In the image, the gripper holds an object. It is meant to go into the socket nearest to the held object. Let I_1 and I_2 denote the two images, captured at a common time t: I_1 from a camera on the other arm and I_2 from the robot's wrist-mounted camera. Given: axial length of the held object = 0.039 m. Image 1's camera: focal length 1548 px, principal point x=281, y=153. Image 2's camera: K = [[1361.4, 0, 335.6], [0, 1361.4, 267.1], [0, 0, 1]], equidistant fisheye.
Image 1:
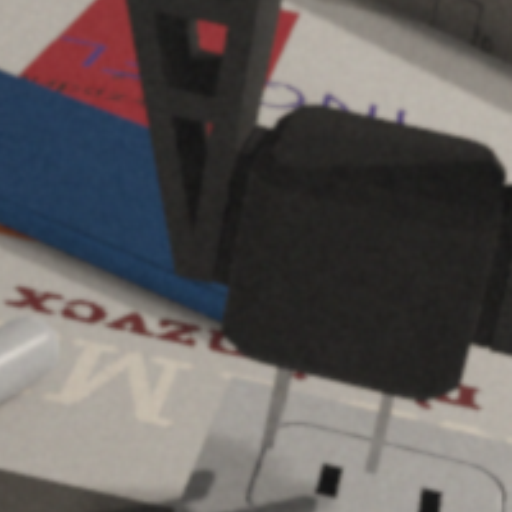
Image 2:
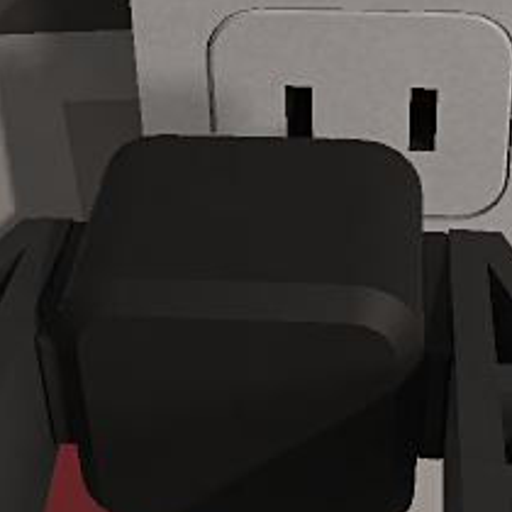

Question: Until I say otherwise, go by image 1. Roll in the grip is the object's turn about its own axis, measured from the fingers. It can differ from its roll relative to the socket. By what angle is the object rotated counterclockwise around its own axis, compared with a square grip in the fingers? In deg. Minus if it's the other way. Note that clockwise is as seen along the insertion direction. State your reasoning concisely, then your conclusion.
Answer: Across its tip, its midline runs from x=265, y=435 to x=378, y=463
Square in the fingers, that would run from x=265, y=435 to x=378, y=463
So it's rolled about 0°
Answer: 0

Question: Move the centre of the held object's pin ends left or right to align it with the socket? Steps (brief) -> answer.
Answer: Tip at x=321, y=449, socket at x=379, y=492
Gap along the axis ≈ 5.0 mm
Pushed straight in, it lands at x=313, y=484
Its miss has a component of 65.7 px left
Scale that way ≈ 8.16 px/mm
Offset = 65.7 / 8.16 = 8.1 mm
Answer: Right

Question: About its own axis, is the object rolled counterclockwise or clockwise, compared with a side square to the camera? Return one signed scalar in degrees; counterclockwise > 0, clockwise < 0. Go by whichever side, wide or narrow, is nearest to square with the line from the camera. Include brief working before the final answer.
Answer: Across its tip, its midline runs from x=265, y=435 to x=378, y=463
Square to the camera, that would run from x=264, y=436 to x=378, y=463
So it's rolled about 2° clockwise
Answer: -2

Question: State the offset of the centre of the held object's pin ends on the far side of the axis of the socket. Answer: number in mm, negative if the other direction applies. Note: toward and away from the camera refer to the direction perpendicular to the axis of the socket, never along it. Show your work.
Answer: Image 1: tip at x=321, y=449, socket at x=379, y=492
Image 2: tip at x=279, y=159, socket at x=361, y=118
Let g be the gap along the axis, d the offset away from image 1's camera, and s the offset to the right in image 1
s ≈ -8.0 mm
In image 1 it looks 3.2 mm out along the axis: 0.85 g + 0.52 d + 0.01 s = 3.2
In image 2 it looks 4.5 mm out along the axis: 0.52 g - 0.85 d - 0.04 s = 4.5
Solving: g = 5.0 mm, d = -1.9 mm
Answer: -1.9

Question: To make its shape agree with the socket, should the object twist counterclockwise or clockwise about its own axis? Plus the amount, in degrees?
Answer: 1° counterclockwise
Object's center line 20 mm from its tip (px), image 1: x=354, y=303
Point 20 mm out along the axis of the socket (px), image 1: x=413, y=350
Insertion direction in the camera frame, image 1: [-0.18, 0.92, 0.34]
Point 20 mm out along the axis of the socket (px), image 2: x=354, y=233
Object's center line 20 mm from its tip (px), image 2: x=261, y=282
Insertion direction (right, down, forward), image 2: [0.05, -0.61, 0.79]
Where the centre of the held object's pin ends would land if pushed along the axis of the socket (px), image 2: x=283, y=132
